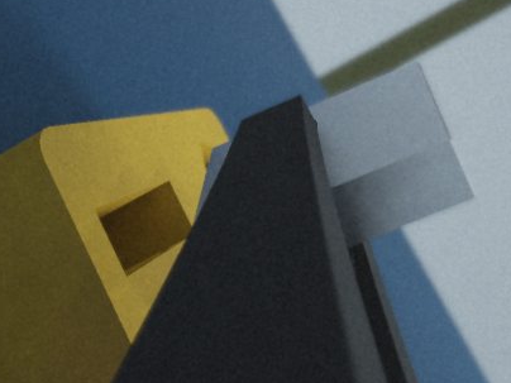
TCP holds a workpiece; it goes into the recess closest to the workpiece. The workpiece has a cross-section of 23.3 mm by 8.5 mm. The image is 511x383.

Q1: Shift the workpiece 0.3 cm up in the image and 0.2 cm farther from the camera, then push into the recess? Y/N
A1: No. Tilt the workpiece's tail end 5° up in the image, pivoting on its leading end. Turn it 26° clockwise, as seen from its tail end. Then make that move, and push it straight in.
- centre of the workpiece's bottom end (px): (214, 216)
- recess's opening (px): (150, 222)
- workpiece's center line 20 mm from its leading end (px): (347, 161)
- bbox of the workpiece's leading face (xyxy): [184, 149, 236, 298]
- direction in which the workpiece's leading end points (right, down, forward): [-0.90, 0.40, 0.15]
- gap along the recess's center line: 1.0 cm
